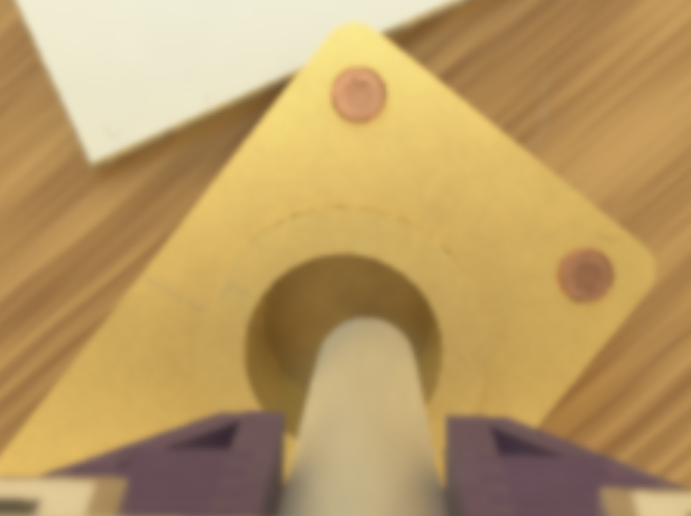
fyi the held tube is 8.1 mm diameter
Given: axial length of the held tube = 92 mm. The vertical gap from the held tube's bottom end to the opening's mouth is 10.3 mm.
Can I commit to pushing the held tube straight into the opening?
Yes. It's lined up and straight, so slide it straight in.

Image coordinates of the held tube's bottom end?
(366, 366)

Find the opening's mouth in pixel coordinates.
(343, 352)

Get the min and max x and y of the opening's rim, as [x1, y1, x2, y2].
[243, 253, 442, 450]

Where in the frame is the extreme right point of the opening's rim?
(442, 352)

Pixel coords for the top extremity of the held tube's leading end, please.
(366, 318)

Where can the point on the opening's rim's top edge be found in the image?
(343, 253)

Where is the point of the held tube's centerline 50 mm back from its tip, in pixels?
(363, 485)

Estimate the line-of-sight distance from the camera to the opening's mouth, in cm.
14.9 cm

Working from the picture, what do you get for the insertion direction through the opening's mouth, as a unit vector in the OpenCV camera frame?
[0.01, -0.11, 0.99]

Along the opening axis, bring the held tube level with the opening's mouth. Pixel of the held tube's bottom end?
(366, 351)

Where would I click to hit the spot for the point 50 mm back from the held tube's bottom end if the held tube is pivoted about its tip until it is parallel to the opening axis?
(363, 485)
